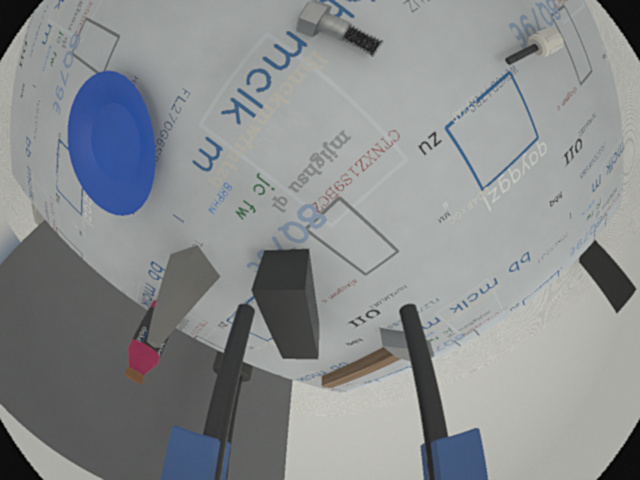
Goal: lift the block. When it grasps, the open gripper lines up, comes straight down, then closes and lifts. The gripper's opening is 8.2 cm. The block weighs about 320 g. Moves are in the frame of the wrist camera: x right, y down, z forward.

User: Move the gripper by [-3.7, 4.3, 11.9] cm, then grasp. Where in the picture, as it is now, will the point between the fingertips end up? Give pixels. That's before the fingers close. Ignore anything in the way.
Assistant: [289, 314]

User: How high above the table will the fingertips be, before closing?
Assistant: 3.2 cm

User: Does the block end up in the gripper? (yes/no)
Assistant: yes

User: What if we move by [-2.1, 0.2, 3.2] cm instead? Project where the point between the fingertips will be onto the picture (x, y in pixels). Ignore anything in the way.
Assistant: [294, 299]

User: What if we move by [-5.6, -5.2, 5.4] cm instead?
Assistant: [254, 224]
